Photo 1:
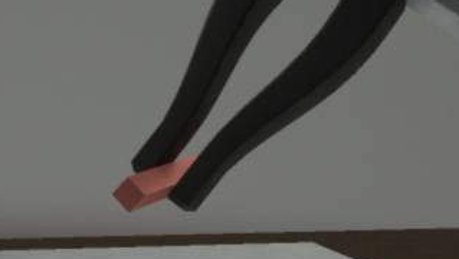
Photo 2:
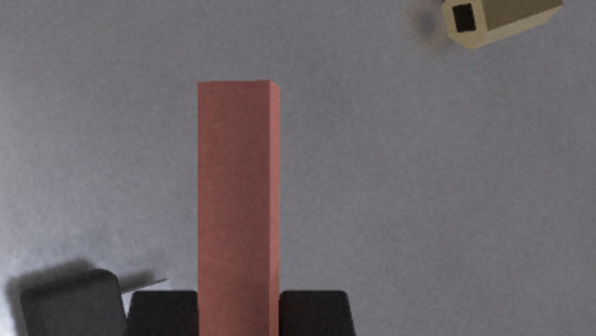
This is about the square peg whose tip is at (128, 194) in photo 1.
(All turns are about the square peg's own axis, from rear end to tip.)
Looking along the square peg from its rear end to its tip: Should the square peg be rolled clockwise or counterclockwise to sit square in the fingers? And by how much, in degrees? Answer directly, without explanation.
10° clockwise

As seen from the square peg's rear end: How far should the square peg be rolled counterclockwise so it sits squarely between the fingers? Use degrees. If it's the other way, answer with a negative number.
-10
